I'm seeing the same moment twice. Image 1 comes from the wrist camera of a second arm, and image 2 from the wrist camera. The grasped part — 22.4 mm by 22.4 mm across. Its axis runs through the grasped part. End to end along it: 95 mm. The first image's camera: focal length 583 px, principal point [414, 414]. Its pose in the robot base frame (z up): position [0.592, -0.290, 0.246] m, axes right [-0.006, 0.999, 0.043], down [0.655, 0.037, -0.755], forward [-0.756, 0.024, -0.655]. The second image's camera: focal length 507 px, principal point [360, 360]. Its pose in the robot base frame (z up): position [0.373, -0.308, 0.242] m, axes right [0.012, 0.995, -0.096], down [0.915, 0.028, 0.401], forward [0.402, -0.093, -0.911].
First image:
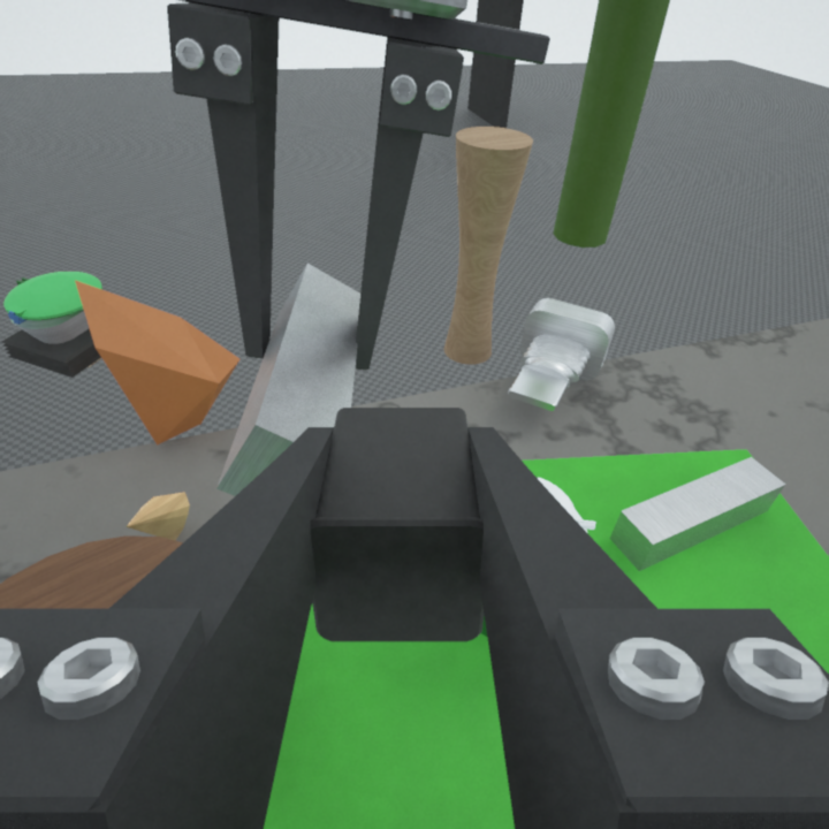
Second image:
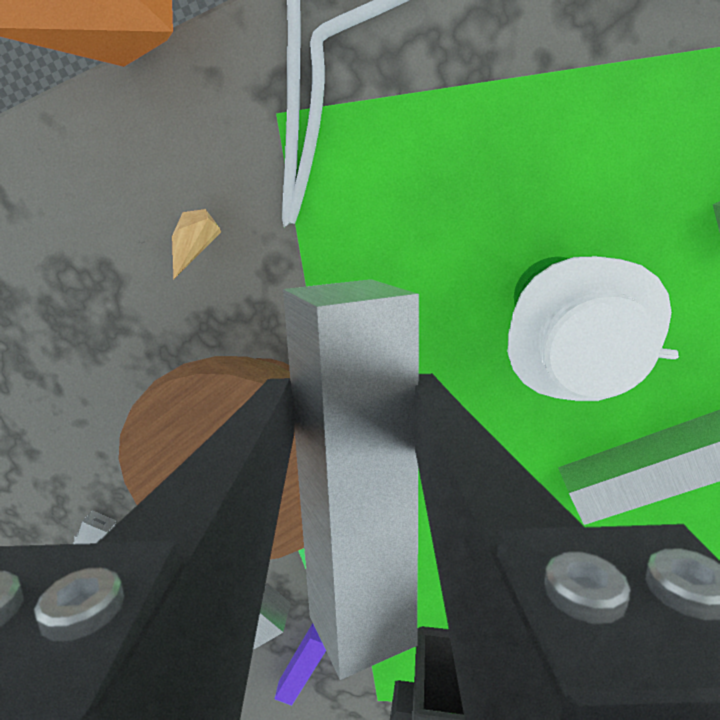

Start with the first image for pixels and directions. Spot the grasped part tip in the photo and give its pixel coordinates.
[279, 477]

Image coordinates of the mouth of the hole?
[402, 458]

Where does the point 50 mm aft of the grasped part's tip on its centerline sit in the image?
[305, 366]

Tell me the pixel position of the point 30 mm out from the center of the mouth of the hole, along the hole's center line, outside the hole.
[404, 390]

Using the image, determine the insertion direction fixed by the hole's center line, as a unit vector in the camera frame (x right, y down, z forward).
[0.00, 0.54, -0.84]

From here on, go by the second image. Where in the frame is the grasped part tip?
[361, 630]

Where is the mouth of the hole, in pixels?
[468, 671]

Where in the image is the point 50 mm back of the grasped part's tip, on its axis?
[355, 471]

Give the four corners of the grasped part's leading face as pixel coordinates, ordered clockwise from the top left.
[309, 616], [379, 590], [417, 645], [340, 680]

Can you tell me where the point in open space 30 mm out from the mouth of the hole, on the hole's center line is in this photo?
[476, 572]

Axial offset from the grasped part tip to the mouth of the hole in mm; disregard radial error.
2 mm

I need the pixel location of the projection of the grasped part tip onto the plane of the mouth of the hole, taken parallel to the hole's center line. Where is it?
[361, 636]

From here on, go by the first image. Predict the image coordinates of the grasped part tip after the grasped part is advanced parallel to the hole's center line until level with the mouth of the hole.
[278, 483]

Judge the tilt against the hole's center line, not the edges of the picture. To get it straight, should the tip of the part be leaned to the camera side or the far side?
Lean it 2.4° to the camera side.

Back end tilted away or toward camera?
toward

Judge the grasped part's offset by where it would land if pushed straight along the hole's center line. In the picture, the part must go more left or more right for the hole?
More right

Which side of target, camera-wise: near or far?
Far.

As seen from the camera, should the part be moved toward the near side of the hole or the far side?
near

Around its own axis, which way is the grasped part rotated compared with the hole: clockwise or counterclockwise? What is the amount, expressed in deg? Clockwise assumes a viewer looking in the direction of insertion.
Counterclockwise, 33.0°

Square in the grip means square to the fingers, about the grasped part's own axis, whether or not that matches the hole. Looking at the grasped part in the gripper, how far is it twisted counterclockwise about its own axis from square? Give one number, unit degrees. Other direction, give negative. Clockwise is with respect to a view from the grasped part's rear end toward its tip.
24.5

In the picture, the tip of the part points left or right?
right

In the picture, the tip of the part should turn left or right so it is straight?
left
